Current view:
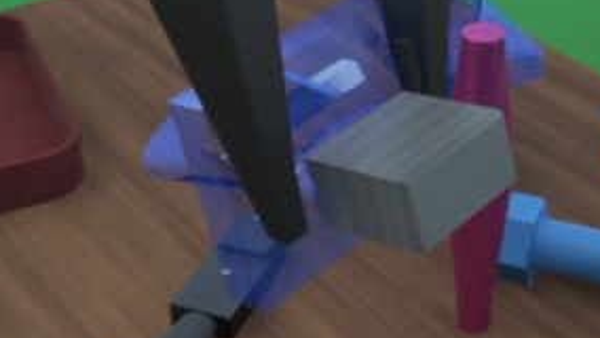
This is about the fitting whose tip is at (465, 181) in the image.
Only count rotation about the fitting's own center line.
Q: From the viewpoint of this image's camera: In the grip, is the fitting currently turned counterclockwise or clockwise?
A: Counterclockwise

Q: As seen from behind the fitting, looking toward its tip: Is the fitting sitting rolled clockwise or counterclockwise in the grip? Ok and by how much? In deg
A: 4° clockwise
